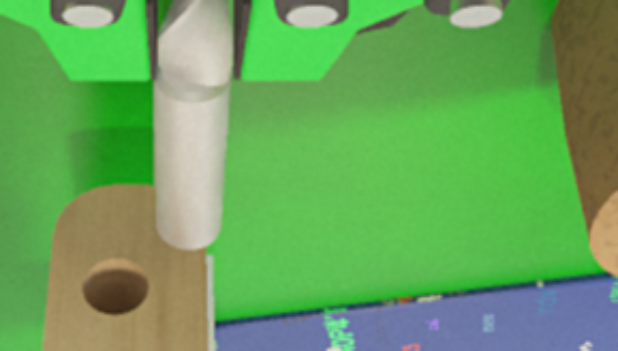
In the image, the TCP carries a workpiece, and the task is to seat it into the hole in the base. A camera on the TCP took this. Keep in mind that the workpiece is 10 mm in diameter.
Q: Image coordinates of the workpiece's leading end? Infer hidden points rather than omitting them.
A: [188, 226]

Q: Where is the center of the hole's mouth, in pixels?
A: [115, 286]

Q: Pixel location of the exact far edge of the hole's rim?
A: [115, 258]

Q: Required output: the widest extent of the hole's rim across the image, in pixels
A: 67

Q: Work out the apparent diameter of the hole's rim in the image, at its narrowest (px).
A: 56

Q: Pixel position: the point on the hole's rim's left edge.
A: [82, 287]

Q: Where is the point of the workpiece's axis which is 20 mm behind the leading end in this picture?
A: [190, 142]

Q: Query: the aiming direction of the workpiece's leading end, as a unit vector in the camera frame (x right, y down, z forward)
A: [-0.01, 0.60, 0.80]

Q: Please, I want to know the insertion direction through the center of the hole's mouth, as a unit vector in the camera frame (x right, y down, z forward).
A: [0.00, 0.60, 0.80]

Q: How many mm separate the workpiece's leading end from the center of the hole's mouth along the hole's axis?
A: 6.2 mm

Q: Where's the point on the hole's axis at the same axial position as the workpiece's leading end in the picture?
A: [113, 264]

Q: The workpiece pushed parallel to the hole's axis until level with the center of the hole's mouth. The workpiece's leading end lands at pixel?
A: [188, 249]

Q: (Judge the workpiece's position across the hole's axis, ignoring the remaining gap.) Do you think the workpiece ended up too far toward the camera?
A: No

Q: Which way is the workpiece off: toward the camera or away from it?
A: Away from the camera, 6.4 mm.

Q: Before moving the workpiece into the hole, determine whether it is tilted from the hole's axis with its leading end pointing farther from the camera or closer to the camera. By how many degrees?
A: 0°

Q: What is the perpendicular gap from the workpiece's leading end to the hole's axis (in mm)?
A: 13.3
